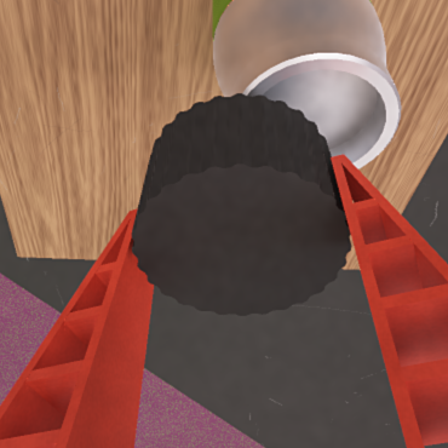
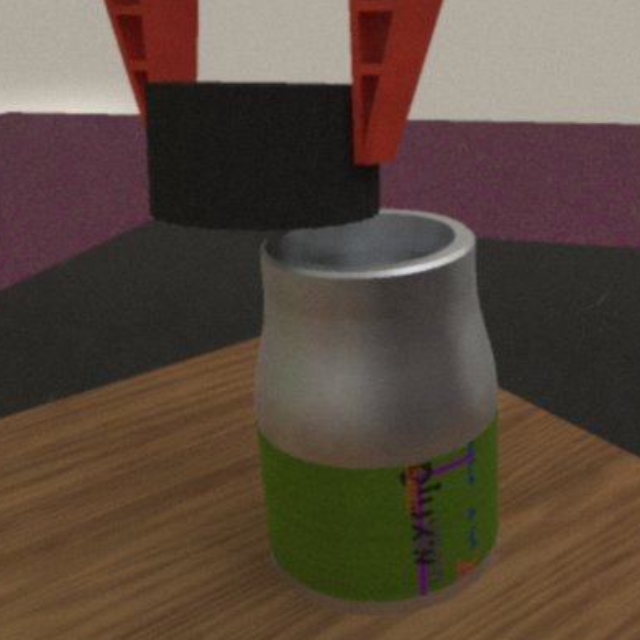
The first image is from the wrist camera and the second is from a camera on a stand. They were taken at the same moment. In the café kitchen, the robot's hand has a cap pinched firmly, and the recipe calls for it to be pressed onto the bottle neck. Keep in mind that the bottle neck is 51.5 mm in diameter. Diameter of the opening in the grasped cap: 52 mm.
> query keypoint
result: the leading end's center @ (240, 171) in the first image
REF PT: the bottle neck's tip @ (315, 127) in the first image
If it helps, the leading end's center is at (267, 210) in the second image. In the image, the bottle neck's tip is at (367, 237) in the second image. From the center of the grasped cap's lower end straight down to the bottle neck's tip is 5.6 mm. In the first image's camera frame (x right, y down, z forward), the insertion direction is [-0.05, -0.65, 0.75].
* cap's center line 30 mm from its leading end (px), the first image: (241, 247)
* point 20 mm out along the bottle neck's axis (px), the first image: (328, 176)
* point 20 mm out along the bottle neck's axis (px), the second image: (363, 155)
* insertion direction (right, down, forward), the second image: [0.04, 0.95, 0.31]
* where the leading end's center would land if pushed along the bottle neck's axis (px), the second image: (269, 232)
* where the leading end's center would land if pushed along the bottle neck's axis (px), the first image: (239, 158)

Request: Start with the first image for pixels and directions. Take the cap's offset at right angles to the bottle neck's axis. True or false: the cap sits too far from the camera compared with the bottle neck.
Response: True

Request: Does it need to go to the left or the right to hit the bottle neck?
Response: right

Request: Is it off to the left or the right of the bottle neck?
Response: left

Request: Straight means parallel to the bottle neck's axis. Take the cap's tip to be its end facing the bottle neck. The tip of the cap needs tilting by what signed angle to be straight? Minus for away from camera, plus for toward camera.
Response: +7°

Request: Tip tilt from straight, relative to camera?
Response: 7° away from the camera.
